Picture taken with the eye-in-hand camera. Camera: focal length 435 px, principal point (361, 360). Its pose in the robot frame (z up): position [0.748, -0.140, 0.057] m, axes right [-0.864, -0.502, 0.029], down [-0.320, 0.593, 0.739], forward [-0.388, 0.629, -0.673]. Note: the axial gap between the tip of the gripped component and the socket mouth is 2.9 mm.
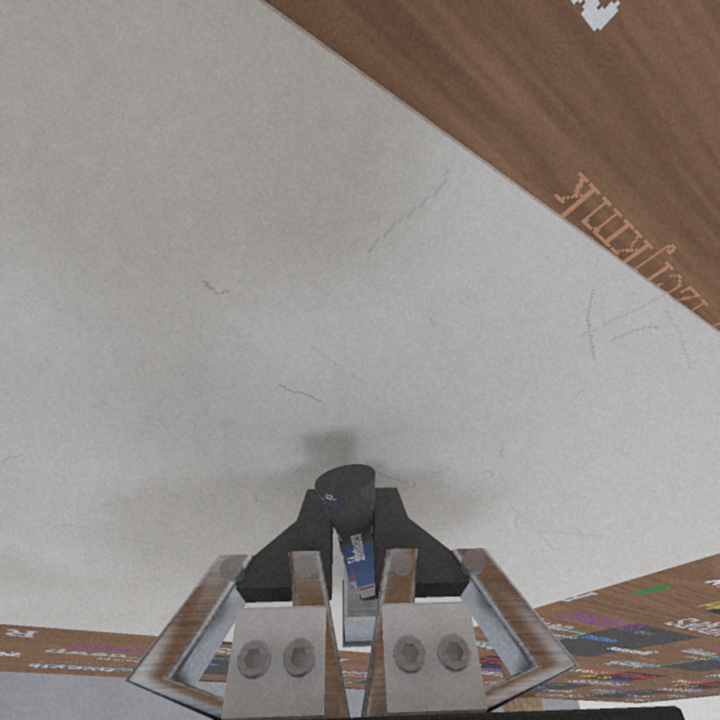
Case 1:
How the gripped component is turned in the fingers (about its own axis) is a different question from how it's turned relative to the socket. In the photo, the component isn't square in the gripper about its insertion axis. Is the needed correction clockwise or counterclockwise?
Clockwise

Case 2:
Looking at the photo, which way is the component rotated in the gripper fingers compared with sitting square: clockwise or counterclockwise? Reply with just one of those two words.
counterclockwise

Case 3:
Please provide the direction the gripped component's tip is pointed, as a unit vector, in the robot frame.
[-0.56, 0.83, 0.00]

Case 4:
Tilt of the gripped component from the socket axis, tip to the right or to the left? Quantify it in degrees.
Right, 4 degrees

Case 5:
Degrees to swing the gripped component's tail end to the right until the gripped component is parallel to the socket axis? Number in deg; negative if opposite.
4

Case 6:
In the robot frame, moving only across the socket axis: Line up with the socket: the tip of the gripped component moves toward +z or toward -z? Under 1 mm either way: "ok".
ok

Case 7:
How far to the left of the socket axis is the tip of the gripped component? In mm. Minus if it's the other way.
0.1

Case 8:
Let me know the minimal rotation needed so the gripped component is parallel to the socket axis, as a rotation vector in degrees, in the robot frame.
[0, 0, -4]

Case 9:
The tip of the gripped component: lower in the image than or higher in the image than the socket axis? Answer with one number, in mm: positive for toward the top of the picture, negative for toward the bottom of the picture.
-0.2

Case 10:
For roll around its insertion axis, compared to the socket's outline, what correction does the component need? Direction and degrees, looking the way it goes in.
Clockwise 11°

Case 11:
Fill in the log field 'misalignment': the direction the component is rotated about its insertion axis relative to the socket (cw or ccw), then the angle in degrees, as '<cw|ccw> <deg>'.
ccw 11

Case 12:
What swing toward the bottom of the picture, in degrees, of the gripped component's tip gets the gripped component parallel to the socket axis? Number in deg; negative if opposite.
0
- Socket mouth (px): (368, 595)
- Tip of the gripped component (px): (367, 593)
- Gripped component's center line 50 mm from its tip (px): (357, 541)
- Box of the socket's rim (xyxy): [359, 590, 376, 600]
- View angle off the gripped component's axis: 14 degrees
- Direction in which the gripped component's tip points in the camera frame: [0.06, 0.67, 0.74]
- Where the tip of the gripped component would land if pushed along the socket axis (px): (367, 595)
